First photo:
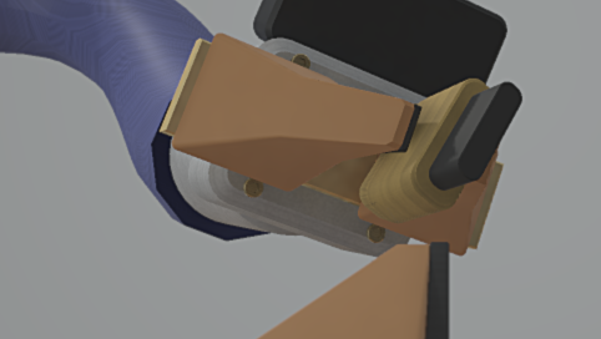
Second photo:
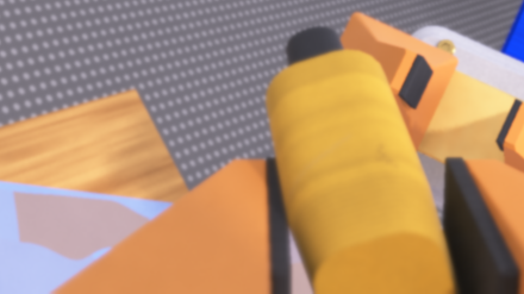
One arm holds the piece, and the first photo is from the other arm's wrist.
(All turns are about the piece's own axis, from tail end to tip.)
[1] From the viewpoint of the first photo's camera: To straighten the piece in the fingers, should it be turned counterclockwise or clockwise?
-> counterclockwise

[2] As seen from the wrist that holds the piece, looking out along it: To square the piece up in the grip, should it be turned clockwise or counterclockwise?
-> clockwise
